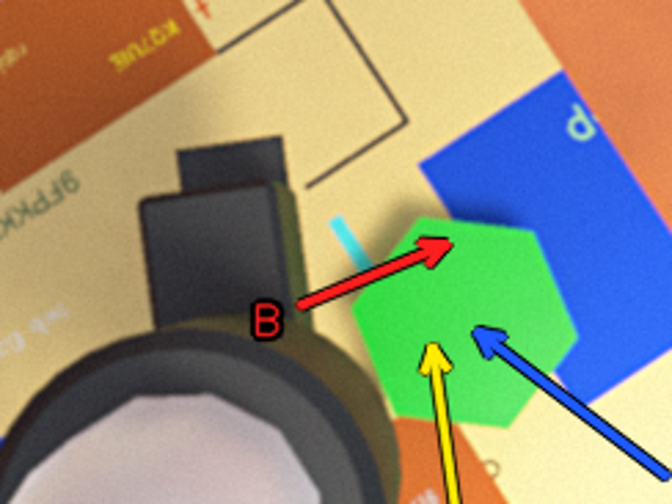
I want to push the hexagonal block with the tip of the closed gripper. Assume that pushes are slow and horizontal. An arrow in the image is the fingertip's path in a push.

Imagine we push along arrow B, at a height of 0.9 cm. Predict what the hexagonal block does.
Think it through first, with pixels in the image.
The push goes from (301, 305) to (445, 244).
In the image, it goes mostly right.
The center of mass is at (463, 321).
The push's line passes above the center of mass.
Pushing right, above the center of mass, turns it clockwise.
Answer: It slides, and turns clockwise by about 35° (seen from above).
